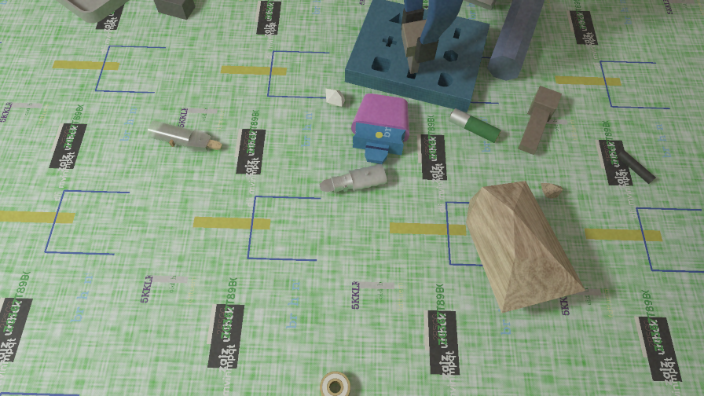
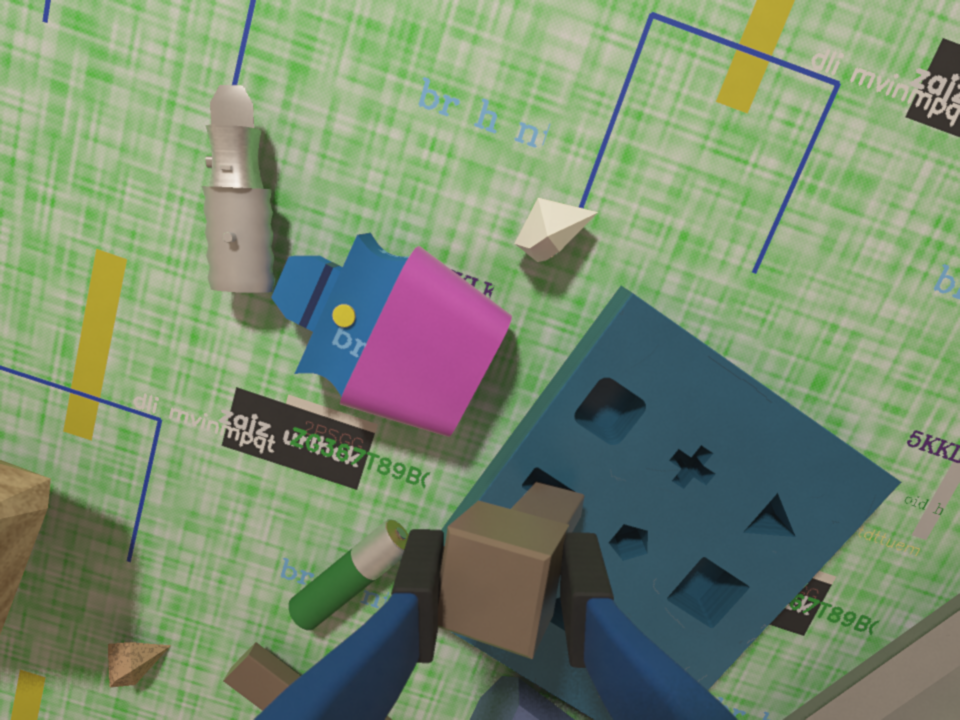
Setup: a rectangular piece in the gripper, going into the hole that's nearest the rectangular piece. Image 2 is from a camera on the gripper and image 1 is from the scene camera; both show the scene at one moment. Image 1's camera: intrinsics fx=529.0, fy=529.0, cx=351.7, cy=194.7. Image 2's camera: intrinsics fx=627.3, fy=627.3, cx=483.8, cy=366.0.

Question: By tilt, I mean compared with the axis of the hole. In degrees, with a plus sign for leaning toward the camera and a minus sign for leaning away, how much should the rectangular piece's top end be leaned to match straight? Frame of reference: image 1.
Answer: -19°
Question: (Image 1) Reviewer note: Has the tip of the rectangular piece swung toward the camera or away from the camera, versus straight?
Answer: The tip has swung 19° away from the camera.
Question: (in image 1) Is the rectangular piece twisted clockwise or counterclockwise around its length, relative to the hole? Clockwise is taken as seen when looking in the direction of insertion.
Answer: counterclockwise
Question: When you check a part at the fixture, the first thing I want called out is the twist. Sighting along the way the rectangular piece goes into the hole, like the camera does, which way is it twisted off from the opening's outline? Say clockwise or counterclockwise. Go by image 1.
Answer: counterclockwise
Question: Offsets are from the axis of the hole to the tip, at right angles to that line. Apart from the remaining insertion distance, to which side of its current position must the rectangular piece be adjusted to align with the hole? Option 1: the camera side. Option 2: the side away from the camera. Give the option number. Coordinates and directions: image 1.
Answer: 1
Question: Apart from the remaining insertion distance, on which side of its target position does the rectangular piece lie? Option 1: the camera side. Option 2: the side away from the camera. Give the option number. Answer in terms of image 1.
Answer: 2
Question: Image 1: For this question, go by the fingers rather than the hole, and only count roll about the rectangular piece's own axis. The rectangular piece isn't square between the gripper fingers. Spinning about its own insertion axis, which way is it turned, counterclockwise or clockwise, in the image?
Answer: clockwise
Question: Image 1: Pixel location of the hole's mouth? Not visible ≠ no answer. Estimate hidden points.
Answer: (412, 72)
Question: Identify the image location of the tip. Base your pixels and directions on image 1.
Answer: (412, 65)
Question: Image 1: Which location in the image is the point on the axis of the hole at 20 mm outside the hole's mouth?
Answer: (414, 58)
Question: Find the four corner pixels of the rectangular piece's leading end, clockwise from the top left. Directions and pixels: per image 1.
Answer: (407, 58), (415, 57), (418, 72), (410, 73)
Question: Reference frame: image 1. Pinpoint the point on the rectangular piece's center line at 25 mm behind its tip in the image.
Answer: (414, 55)
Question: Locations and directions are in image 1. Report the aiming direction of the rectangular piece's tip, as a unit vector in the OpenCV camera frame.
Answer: [0.05, 0.16, 0.99]
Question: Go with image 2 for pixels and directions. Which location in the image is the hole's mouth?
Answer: (549, 490)
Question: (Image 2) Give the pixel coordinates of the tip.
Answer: (557, 500)
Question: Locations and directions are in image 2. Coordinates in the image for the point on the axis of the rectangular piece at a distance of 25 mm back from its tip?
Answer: (539, 524)
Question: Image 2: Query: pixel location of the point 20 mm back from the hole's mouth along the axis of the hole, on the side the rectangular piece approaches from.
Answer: (553, 519)
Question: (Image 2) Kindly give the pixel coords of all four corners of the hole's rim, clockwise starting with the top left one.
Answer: (535, 465), (578, 493), (562, 513), (520, 486)
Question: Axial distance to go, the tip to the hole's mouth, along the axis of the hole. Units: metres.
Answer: 0.007 m
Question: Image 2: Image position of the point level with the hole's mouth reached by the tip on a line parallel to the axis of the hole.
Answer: (555, 490)
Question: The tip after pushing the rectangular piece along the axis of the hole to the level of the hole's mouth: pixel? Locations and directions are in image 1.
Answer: (411, 70)
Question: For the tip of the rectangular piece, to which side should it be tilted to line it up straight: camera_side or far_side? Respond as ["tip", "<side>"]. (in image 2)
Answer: ["tip", "camera_side"]
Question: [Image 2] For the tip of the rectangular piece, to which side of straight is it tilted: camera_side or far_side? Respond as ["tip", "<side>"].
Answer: ["tip", "far_side"]
